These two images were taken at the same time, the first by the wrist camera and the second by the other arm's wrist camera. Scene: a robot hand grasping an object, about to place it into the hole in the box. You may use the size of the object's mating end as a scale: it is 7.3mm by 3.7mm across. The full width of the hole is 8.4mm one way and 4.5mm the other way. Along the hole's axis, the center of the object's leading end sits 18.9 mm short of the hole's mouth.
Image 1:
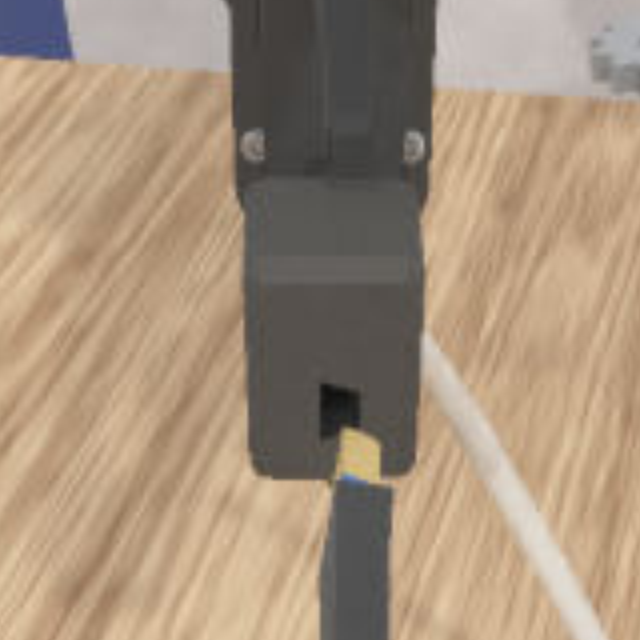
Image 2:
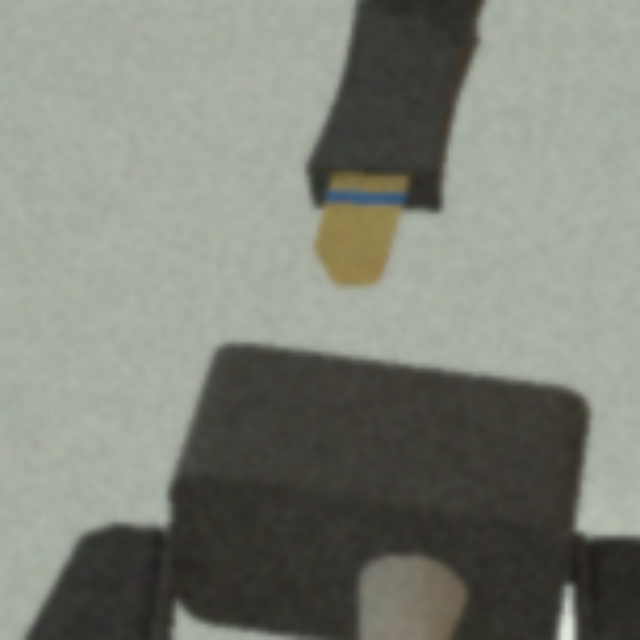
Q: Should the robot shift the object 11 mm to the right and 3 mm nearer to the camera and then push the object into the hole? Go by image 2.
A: Not yet. Swing the object's back end 2° further from the camera, pivoting on its tip. Turn it 7° anticlockwise, as seen from its back end. Then make that move, and guide it straight in.
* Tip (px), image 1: (357, 448)
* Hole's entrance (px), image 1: (339, 411)
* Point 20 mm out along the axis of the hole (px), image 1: (344, 541)
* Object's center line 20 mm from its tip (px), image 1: (353, 599)
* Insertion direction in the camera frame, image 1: [-0.05, -0.74, 0.67]
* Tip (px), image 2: (350, 276)
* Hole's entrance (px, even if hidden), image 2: (444, 437)
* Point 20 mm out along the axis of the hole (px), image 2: (477, 275)
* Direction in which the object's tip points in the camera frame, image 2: [-0.16, 0.75, -0.64]
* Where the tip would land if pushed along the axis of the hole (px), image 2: (309, 427)
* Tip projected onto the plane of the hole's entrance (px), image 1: (351, 327)
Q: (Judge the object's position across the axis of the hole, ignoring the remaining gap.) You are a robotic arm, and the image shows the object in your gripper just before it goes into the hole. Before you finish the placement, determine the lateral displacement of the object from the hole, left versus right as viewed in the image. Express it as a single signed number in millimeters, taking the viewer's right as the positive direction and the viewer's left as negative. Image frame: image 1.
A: +2 mm
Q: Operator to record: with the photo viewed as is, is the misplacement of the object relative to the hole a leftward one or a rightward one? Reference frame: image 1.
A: Rightward
